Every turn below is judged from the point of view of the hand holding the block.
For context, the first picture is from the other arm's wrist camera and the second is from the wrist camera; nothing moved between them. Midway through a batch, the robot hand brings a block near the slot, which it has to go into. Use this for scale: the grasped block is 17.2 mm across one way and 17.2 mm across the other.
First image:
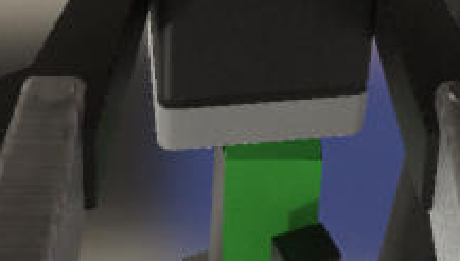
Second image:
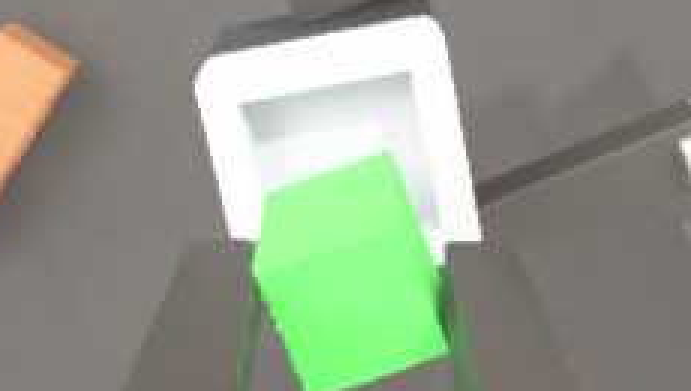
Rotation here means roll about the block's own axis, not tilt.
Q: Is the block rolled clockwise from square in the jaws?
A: No

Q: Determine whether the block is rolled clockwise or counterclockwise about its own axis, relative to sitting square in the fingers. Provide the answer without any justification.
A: Counterclockwise
